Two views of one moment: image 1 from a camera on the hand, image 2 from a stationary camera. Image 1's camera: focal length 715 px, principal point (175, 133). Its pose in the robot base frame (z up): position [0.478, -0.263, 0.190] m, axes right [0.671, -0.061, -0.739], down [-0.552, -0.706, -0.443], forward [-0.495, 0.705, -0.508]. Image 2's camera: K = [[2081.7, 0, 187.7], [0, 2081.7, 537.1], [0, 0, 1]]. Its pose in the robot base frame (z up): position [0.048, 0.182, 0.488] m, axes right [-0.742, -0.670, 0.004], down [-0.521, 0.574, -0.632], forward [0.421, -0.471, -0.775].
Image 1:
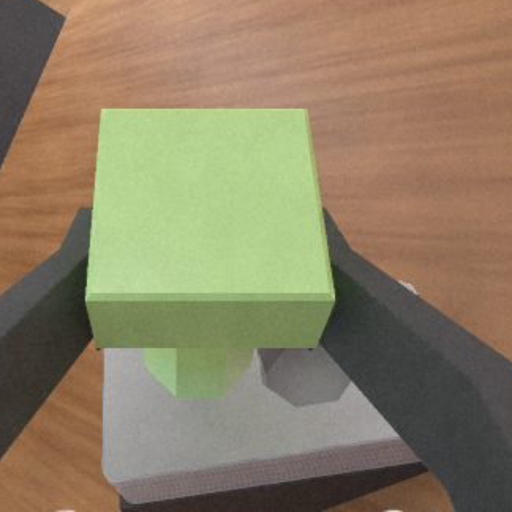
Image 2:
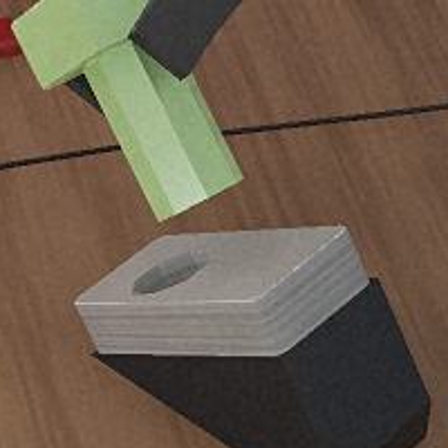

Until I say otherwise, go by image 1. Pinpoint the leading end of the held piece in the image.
(197, 344)
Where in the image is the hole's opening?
(307, 356)
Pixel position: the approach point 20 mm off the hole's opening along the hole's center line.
(298, 321)
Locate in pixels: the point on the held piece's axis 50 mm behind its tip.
(203, 252)
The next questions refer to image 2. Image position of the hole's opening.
(171, 271)
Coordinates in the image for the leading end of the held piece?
(201, 200)
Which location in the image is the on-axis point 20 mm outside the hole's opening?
(145, 215)
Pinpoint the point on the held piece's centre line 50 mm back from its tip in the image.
(125, 47)
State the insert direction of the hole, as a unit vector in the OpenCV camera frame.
[0.41, 0.82, 0.41]
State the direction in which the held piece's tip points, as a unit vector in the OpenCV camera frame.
[0.45, 0.88, 0.15]
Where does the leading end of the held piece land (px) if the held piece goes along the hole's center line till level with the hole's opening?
(231, 265)
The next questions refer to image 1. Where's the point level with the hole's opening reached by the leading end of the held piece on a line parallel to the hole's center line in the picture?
(214, 382)
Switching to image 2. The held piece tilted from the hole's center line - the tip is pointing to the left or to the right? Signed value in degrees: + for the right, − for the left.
1.4
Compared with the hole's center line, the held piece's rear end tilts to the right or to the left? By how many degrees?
left, 1.4°
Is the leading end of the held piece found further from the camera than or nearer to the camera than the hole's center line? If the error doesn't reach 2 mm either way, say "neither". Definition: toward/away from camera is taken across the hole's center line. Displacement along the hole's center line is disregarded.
nearer
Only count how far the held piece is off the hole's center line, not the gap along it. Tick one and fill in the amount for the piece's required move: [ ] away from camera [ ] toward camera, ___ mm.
Away from camera, 20.2 mm
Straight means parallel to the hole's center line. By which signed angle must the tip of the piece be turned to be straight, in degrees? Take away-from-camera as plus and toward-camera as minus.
+15.1°
